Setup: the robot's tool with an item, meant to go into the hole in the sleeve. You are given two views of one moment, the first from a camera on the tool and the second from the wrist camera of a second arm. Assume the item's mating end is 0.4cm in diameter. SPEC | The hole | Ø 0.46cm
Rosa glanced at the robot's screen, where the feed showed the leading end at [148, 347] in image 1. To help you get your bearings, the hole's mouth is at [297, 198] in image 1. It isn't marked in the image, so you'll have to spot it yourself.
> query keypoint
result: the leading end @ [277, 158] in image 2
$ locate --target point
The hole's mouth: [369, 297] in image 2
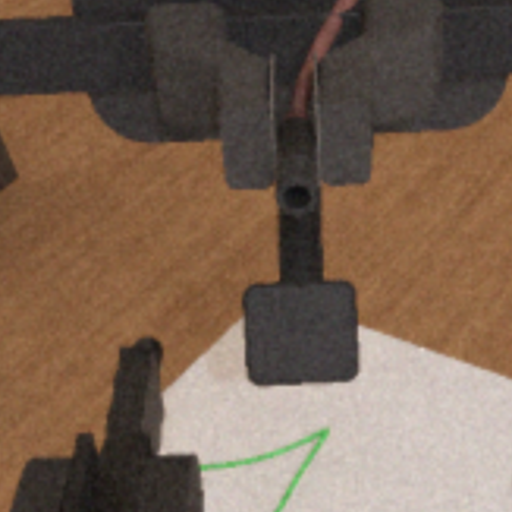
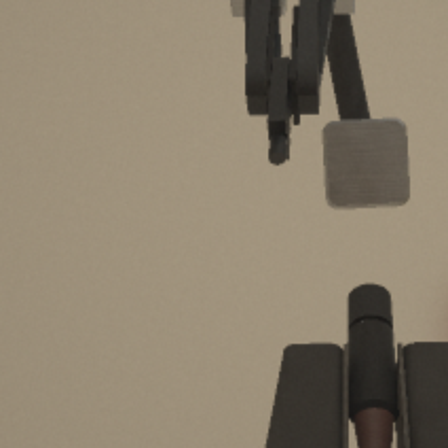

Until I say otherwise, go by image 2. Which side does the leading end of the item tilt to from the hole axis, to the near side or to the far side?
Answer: far side
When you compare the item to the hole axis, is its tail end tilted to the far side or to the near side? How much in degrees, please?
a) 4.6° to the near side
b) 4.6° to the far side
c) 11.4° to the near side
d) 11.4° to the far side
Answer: a
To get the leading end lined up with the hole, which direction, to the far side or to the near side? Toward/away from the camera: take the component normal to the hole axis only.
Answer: near side
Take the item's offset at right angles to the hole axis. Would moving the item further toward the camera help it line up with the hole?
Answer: Yes
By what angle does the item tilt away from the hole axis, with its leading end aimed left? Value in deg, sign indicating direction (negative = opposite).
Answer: -1.2
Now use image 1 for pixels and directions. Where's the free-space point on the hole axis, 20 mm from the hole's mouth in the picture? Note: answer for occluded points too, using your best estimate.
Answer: [297, 263]
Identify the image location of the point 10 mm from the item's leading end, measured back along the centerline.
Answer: [139, 402]
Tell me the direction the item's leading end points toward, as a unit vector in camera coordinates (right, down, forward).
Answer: [-0.01, -0.70, 0.72]
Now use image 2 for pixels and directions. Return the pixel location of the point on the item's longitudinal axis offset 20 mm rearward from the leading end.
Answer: [280, 104]
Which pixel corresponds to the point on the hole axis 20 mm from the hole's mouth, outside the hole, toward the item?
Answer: [366, 219]
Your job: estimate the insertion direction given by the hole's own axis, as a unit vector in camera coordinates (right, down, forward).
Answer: [0.02, 0.61, -0.80]
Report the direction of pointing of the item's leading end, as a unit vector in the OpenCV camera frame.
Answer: [0.04, 0.67, -0.74]
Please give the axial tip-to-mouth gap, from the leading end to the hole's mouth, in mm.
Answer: 48.0 mm
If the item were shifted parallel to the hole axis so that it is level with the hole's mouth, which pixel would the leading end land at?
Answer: [257, 323]
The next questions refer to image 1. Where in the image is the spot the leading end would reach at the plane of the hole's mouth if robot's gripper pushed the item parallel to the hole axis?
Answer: [178, 169]
